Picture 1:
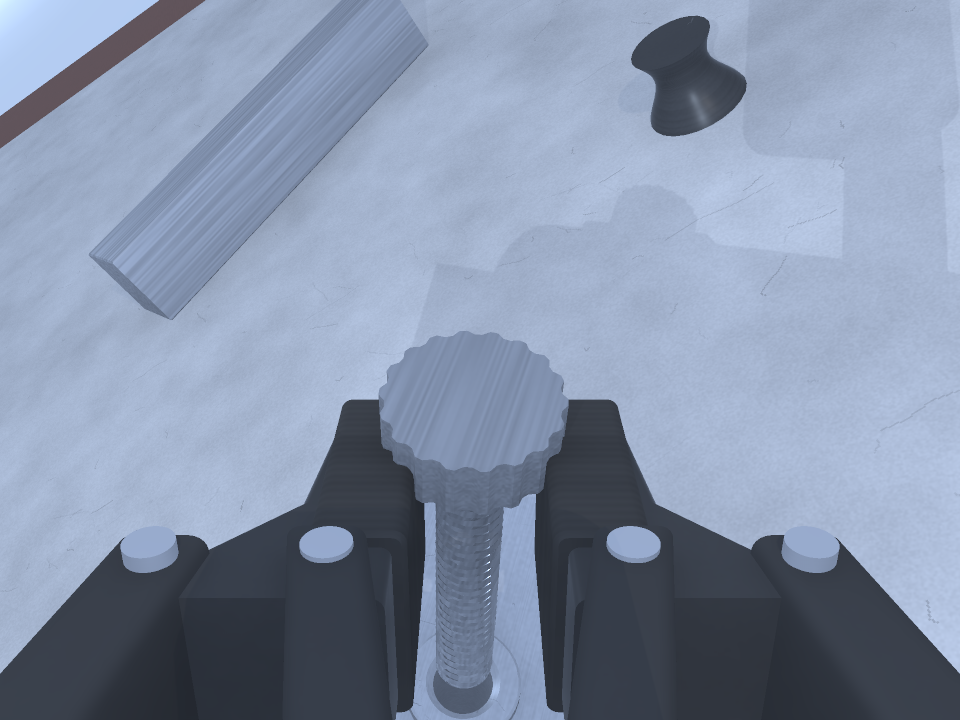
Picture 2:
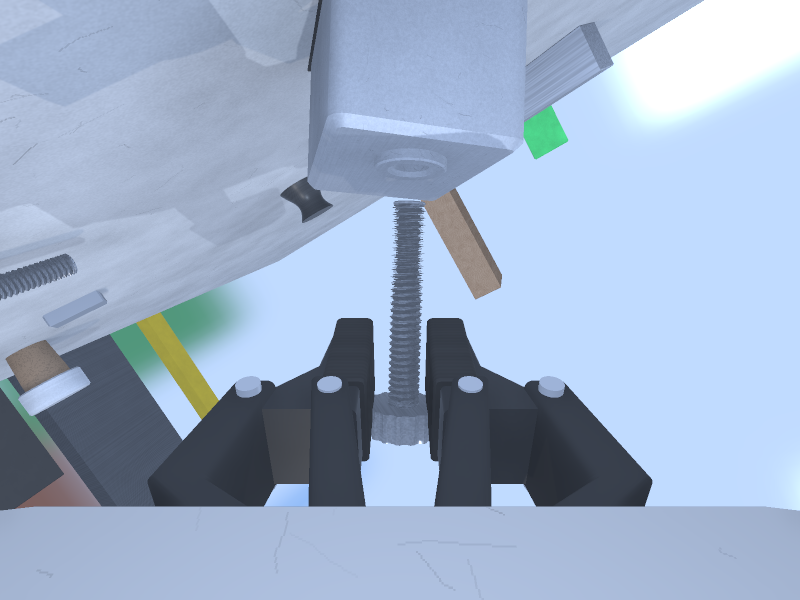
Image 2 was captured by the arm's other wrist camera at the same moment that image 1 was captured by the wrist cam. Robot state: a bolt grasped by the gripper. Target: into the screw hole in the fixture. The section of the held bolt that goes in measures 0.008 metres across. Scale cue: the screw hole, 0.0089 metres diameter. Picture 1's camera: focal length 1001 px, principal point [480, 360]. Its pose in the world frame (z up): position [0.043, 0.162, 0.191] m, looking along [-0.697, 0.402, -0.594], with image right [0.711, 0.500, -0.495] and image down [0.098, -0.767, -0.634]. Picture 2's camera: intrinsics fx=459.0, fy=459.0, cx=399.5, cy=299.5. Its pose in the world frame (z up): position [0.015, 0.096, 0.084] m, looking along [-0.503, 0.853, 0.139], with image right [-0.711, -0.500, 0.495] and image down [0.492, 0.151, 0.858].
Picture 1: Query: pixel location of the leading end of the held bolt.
[464, 663]

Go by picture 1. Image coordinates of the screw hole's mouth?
[463, 681]

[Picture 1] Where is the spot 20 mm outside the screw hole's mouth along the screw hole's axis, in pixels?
[465, 628]

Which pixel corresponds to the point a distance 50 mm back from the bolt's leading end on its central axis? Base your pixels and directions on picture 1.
[472, 435]

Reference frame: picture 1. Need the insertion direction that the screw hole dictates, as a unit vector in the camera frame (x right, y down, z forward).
[-0.03, 0.60, 0.80]

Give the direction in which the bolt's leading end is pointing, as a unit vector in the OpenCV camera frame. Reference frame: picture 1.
[-0.03, 0.70, 0.72]

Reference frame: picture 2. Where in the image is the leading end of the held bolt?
[409, 202]

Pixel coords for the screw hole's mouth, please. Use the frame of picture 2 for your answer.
[410, 170]

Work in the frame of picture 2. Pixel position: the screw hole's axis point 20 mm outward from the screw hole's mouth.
[407, 255]

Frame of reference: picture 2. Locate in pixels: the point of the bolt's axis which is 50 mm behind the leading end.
[403, 406]

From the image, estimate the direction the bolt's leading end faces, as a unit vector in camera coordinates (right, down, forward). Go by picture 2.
[0.03, -0.99, -0.11]

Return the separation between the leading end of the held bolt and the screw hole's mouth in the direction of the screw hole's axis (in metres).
0.0074 m

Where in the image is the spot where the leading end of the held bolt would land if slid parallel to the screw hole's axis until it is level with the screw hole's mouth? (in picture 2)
[410, 170]

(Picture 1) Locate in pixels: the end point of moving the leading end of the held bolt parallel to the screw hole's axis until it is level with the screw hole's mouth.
[463, 682]

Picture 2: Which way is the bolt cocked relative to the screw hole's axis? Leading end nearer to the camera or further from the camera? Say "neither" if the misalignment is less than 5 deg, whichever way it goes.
Nearer

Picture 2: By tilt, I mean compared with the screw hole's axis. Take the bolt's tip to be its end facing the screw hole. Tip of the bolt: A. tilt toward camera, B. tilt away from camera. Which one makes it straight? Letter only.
B

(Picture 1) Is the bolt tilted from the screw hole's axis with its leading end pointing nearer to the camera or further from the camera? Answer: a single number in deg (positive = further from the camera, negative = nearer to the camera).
-7

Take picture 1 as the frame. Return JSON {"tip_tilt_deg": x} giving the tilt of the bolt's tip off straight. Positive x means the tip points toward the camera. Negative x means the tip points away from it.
{"tip_tilt_deg": 7}
